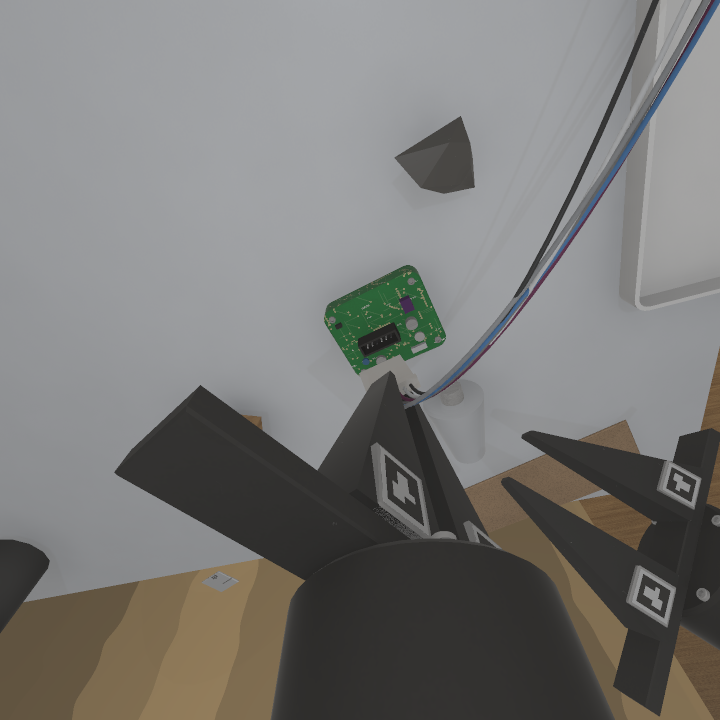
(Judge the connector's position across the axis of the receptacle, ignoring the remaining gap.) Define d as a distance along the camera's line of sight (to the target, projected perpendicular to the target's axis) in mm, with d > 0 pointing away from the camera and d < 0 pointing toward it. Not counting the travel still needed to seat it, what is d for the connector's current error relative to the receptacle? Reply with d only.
-9
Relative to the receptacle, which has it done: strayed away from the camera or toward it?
toward
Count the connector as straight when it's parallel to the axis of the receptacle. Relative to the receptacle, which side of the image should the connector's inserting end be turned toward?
Right
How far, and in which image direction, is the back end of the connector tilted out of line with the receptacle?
11° to the right
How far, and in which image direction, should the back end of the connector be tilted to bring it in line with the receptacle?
11° to the left
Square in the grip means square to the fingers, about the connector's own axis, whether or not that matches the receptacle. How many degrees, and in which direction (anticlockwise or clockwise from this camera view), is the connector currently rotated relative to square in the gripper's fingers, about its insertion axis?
20°, clockwise
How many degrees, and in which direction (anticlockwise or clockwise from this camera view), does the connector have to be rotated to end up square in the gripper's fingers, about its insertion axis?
20°, anticlockwise
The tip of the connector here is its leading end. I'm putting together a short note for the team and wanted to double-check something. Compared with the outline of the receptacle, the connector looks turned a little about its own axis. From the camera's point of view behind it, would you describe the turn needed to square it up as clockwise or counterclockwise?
Counterclockwise
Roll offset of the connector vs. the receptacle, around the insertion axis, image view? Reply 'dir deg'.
cw 5
